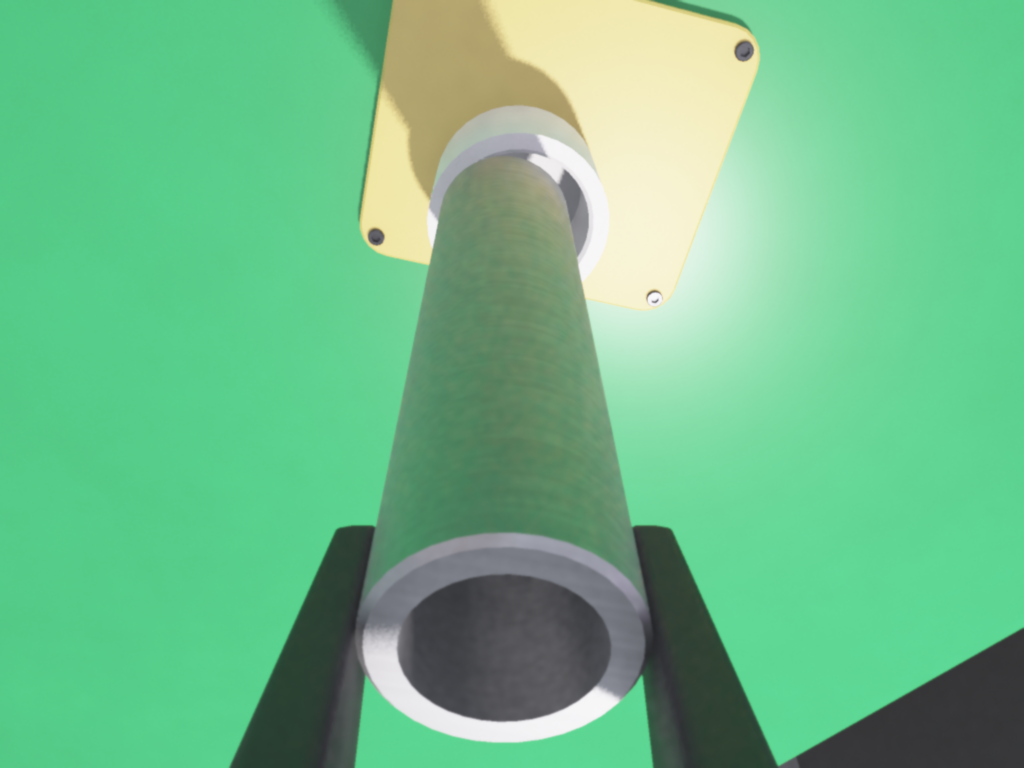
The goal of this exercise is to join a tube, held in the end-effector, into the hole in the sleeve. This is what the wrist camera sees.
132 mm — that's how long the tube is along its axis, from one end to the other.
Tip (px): [503, 220]
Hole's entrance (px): [518, 225]
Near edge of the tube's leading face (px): [502, 156]
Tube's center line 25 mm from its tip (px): [503, 259]
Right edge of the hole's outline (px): [589, 223]
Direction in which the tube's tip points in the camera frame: [0.00, -0.52, 0.86]
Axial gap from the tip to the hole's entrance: 5.9 mm
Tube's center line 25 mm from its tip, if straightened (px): [503, 259]
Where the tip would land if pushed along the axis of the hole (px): [503, 212]
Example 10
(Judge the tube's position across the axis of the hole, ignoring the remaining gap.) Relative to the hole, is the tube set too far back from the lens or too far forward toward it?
Too far forward toward the lens, 3.5 mm.
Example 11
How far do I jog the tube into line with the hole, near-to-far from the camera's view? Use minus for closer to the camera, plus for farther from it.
+3.5 mm
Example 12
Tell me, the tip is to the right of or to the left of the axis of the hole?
Left
